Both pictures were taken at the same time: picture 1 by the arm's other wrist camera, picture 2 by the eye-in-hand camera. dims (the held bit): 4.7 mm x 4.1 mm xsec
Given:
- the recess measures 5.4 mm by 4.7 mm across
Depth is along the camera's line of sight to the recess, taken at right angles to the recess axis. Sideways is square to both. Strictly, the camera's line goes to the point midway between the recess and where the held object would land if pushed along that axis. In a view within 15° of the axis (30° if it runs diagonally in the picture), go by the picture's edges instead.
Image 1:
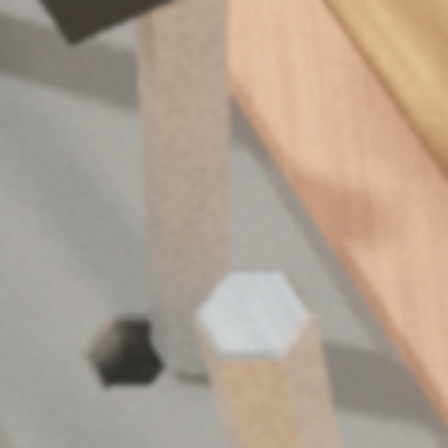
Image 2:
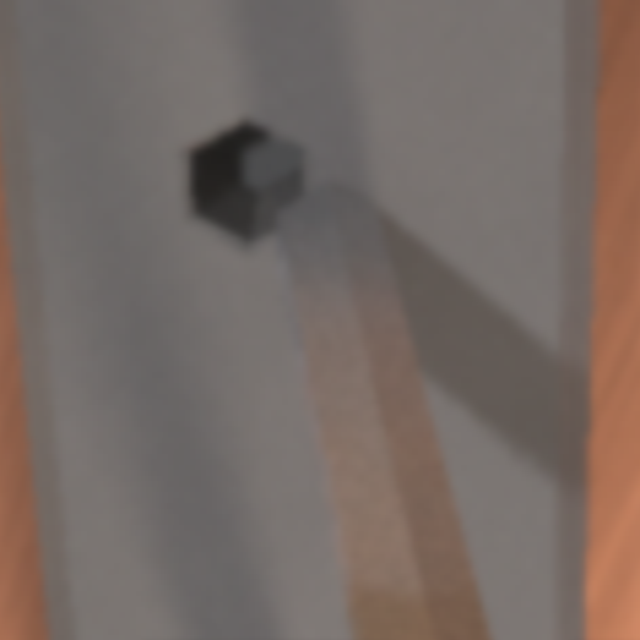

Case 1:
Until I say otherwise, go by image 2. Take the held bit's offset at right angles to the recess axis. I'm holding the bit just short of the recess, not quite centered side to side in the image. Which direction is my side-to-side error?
Rightward.

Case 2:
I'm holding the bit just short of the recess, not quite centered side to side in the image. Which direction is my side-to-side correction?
Leftward.

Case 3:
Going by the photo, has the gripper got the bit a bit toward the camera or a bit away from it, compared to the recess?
A bit away from the camera, 1.4 mm.

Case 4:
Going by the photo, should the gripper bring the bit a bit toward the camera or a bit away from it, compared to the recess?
A bit toward the camera, 1.4 mm.

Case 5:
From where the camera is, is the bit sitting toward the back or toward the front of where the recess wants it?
back

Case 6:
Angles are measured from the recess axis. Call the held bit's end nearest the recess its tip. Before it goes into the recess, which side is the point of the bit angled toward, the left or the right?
It's angled toward the left.

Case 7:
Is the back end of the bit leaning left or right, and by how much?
Right, 8°
